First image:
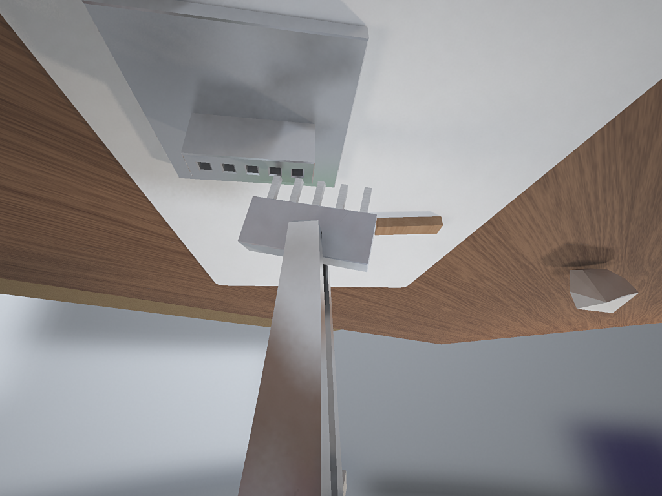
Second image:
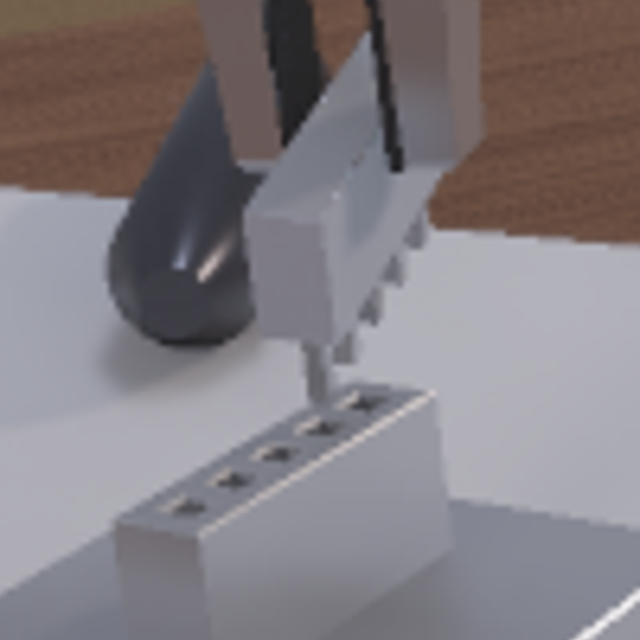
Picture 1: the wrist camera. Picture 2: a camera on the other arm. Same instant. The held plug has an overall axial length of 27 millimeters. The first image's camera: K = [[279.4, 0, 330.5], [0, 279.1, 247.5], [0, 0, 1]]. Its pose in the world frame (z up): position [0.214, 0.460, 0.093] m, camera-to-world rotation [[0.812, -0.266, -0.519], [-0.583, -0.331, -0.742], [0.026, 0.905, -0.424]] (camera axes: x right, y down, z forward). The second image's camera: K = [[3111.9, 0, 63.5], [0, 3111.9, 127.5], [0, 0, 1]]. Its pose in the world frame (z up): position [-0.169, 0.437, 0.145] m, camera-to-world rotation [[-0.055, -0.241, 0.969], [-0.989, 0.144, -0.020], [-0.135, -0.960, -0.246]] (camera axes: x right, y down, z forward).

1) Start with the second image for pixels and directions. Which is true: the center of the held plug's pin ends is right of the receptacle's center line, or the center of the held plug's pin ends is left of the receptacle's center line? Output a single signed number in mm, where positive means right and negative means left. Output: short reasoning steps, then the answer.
Leading end at [371, 318], receptacle at [278, 451]
Gap along the axis ≈ 6.6 mm
Pushed straight in, it lands at [378, 373]
Its miss has a component of 108.1 px right
Scale that way ≈ 9.01 px/mm
Offset = 108.1 / 9.01 = 12.0 mm
So: 12.0

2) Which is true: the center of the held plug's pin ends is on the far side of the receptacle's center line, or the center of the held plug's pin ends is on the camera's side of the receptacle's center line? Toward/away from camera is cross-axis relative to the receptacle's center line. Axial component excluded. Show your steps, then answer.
The second image: leading end at [371, 318], receptacle at [278, 451]
The first image: leading end at [321, 183], receptacle at [252, 170]
Let g be the gap along the axis, d the offset away from the second image's camera, and s the offset to the right in the second image
s ≈ 12.0 mm
In the second image it looks 13.7 mm out along the axis: 0.94 g + 0.35 d - 0.01 s = 13.7
In the first image it looks -0.1 mm out along the axis: 0.77 g - 0.48 d + 0.42 s = -0.1
Solving: g = 6.7 mm, d = 21.5 mm
So: far side

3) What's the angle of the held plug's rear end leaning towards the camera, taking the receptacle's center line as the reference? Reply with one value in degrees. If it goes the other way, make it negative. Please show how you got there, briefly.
If it were straight, the held plug would be seen about 72° from end-on
It's seen about 56° from end-on
Its rear end leans 72 - 56 = 16° towards the camera, so its leading end points away from the camera
So: 16

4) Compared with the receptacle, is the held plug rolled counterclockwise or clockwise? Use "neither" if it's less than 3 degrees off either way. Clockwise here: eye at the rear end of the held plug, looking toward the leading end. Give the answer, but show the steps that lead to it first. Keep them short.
Across its leading end, its midline runs from [362, 317] to [381, 319]
Matched to the receptacle, that would run from [363, 316] to [380, 321]
So it's rolled about 13° counterclockwise
So: counterclockwise

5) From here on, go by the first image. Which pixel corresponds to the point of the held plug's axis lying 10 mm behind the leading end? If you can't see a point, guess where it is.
[315, 209]

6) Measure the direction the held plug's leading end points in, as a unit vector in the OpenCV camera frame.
[0.21, -0.93, 0.29]

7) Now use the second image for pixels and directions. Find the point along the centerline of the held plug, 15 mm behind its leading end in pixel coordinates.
[358, 208]

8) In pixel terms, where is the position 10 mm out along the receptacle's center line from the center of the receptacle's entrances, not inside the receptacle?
[267, 364]

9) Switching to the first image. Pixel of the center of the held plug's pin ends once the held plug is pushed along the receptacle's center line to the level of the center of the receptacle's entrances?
[321, 168]
